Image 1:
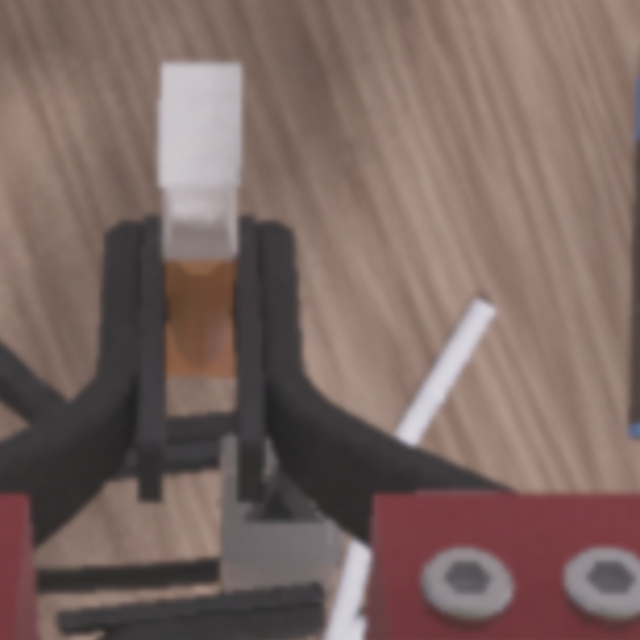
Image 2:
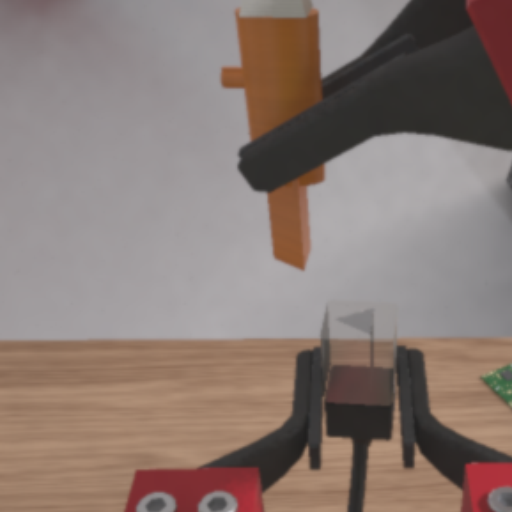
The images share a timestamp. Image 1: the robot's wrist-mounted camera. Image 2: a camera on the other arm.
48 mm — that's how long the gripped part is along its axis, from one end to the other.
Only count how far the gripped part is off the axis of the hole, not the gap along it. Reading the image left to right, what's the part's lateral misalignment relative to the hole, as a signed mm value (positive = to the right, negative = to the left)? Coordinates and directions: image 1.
-7.7 mm
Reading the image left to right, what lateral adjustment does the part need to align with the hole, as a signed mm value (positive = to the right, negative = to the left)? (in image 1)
+7.7 mm
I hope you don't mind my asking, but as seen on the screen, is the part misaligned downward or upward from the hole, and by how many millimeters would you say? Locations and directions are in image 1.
Upward, 8.6 mm
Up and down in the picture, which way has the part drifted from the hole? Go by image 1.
Up
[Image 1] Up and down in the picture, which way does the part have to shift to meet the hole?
Down
